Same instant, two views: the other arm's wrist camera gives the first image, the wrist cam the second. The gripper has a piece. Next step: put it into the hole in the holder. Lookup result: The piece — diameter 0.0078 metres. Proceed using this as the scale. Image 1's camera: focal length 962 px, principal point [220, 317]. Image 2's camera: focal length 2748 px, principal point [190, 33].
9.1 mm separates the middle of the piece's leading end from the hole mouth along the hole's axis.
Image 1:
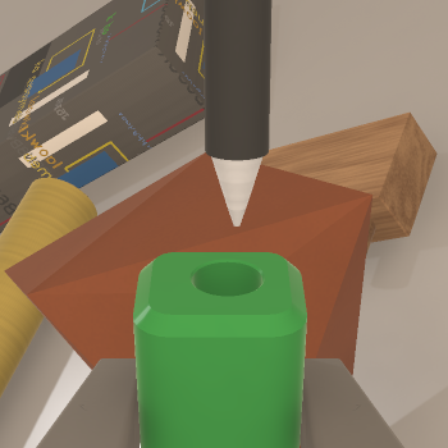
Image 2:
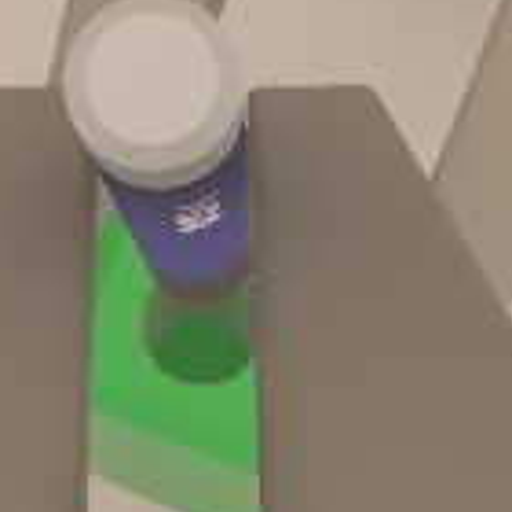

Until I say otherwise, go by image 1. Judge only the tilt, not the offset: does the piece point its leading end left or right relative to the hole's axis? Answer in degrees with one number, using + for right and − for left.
0

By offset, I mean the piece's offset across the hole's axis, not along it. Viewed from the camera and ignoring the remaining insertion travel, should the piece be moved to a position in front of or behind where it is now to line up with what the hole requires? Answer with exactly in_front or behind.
behind

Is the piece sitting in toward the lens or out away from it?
in

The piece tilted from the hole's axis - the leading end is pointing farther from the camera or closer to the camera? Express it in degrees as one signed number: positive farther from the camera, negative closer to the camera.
-6

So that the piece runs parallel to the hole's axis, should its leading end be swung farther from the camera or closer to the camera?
Farther

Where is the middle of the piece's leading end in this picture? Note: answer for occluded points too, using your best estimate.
[236, 225]

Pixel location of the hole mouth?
[227, 277]

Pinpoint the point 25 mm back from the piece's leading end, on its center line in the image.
[237, 21]

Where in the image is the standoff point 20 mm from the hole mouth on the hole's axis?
[228, 135]

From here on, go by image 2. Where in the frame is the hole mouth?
[202, 322]

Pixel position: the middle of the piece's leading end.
[204, 262]

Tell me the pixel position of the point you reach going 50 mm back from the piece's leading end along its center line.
[181, 182]

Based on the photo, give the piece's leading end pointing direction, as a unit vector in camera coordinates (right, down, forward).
[0.03, 0.17, 0.98]

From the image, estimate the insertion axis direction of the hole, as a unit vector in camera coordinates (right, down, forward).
[-0.01, 0.27, 0.96]

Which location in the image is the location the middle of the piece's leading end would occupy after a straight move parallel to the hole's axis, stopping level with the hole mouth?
[202, 284]

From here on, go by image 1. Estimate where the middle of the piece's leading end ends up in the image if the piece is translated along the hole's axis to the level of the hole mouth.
[236, 287]

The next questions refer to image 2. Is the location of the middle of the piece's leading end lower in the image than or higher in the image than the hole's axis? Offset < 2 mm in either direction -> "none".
Higher
